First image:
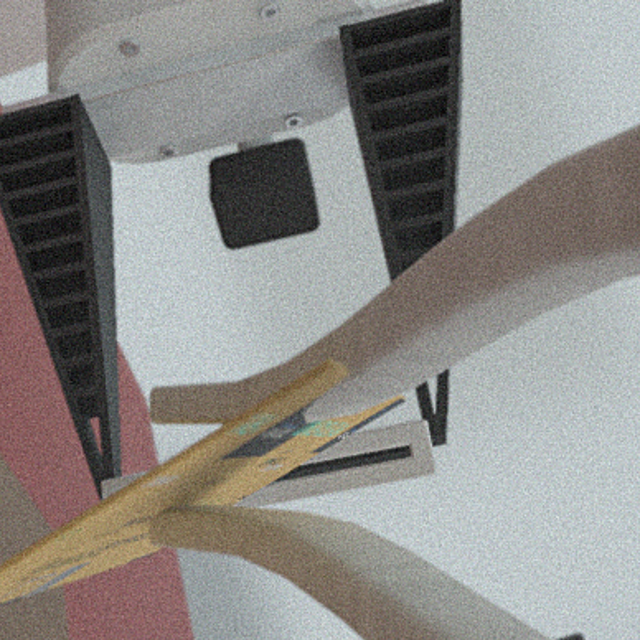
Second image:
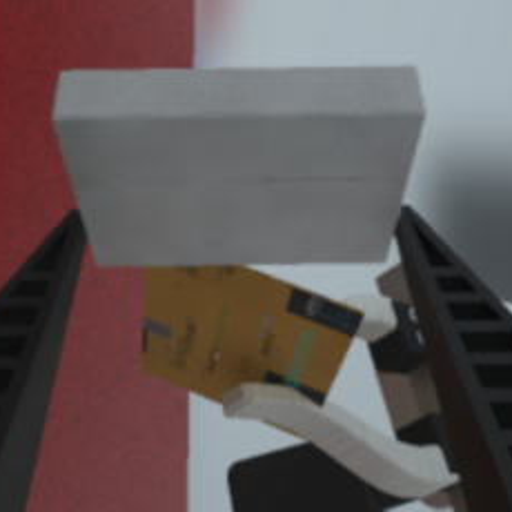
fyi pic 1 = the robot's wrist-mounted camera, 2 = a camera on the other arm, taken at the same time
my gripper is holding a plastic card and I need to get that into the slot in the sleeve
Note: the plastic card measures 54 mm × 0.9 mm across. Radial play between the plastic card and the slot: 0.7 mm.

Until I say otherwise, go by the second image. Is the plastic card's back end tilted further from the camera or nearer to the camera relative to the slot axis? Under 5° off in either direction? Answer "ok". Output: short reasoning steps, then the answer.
Tip at [253, 269]
50 mm back along its center line: [233, 356]
If it were straight, that would be at [252, 349]
The difference has a component of 7.9 px nearer to the camera
At about 3.75 px/mm, that's 7.9 / 3.75 = 2.1 mm
Its back end leans asin(2.1 / 50) = 2° that way, so its tip points further from the camera
Answer: ok
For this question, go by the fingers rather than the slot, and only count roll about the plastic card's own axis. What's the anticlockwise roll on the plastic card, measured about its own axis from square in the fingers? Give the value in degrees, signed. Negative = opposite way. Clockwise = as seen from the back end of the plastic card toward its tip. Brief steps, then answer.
Across its tip, its midline runs from [152, 231] to [359, 310]
Square in the fingers, that would run from [144, 285] to [357, 254]
So it's rolled about 31° anticlockwise
Answer: 31
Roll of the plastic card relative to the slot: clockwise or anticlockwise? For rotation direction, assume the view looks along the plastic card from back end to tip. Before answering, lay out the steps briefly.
Across its tip, its midline runs from [152, 231] to [359, 310]
Matched to the slot, that would run from [143, 265] to [361, 274]
So it's rolled about 20° anticlockwise
Answer: anticlockwise
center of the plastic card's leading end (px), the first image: [272, 478]
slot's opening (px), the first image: [263, 478]
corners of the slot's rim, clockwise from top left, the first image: [123, 498], [408, 445], [410, 457], [125, 510]
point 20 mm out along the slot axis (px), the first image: [252, 484]
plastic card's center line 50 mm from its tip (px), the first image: [195, 491]
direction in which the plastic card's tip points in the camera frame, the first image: [0.28, 0.00, 0.96]
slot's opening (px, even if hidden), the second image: [240, 243]
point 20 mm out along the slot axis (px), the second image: [241, 281]
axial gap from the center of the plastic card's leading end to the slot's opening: 13.2 mm
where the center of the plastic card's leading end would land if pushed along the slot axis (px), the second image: [253, 243]
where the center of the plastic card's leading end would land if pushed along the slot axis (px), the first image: [278, 474]
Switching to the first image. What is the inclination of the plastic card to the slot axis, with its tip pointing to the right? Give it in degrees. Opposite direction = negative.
6
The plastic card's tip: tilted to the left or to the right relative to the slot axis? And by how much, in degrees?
right, 6°
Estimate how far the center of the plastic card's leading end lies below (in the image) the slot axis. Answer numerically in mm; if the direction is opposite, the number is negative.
-0.7
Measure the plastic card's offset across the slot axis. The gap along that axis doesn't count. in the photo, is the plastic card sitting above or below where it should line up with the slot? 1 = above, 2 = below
1
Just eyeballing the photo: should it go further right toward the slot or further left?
It should go further left.
